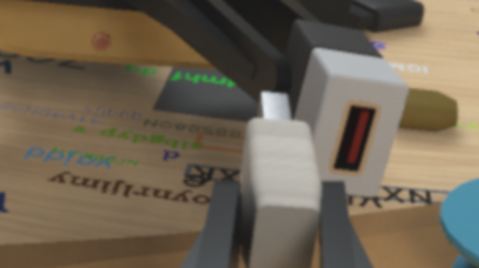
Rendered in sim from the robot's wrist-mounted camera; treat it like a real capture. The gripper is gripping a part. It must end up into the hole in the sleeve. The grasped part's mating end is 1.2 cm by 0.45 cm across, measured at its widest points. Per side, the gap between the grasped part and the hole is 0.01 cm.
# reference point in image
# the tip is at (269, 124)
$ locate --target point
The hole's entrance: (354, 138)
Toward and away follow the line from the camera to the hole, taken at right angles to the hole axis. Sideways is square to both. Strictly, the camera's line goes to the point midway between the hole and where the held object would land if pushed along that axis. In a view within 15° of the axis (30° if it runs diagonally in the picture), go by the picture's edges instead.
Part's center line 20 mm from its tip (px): (276, 187)
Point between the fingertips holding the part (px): (280, 198)
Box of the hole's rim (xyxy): [332, 104, 376, 172]
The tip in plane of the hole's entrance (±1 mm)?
Yes
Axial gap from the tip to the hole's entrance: 0.7 mm
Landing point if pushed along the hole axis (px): (269, 123)
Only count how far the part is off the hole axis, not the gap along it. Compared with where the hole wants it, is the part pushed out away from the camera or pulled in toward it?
Pulled in
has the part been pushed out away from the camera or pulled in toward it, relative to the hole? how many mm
pulled in toward the camera, 10.2 mm
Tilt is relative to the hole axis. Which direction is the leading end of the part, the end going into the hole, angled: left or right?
right
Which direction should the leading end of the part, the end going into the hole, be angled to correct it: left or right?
left
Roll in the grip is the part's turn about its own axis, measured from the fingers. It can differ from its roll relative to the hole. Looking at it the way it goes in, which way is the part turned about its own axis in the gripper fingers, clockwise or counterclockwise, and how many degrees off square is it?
7.7° clockwise
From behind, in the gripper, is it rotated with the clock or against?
with
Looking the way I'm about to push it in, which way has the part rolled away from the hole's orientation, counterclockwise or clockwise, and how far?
Counterclockwise, 6.9°.
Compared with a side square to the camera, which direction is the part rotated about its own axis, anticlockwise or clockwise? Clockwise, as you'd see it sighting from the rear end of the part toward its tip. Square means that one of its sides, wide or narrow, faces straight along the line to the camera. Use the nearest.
Clockwise
